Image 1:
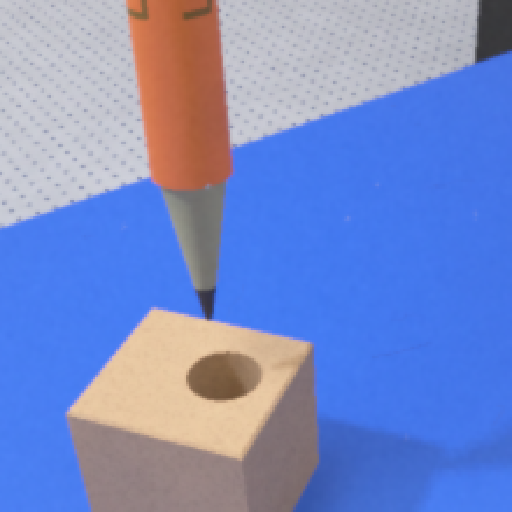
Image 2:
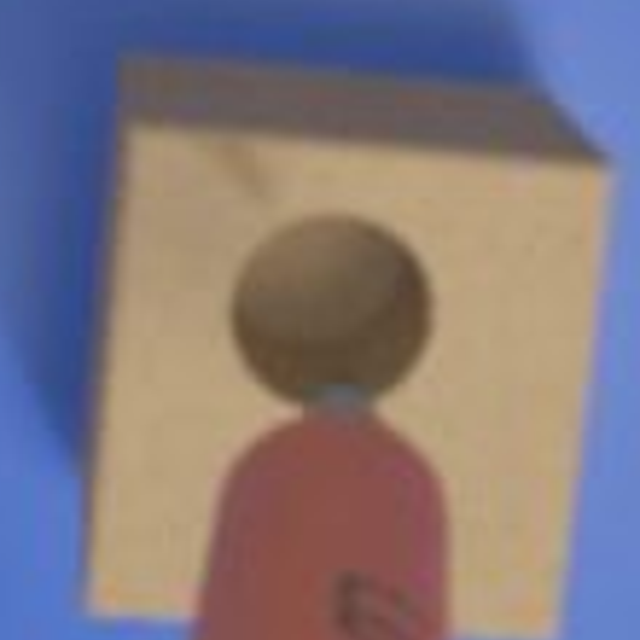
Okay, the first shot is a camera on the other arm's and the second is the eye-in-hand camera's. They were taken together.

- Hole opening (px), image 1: (224, 375)
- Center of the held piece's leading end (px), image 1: (209, 318)
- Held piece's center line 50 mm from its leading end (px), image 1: (183, 96)
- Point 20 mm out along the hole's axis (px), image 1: (216, 306)
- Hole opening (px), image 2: (332, 313)
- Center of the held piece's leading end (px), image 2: (344, 384)
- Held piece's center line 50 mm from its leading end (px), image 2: (325, 603)
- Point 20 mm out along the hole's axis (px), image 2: (352, 370)
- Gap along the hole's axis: 16.1 mm
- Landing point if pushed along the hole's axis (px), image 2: (328, 337)
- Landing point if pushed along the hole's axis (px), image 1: (216, 373)
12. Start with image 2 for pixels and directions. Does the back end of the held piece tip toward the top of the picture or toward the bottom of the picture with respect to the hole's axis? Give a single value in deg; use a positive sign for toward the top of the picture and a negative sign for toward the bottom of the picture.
-2
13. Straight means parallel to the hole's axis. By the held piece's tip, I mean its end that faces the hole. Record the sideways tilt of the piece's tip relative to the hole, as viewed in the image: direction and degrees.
Right, 6°
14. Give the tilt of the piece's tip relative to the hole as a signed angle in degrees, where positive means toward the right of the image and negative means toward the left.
+6°
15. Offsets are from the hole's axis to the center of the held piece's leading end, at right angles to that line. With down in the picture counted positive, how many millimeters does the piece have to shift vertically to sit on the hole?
-2.1 mm
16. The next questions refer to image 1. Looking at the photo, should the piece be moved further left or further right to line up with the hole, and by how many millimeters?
Further right, 1.8 mm
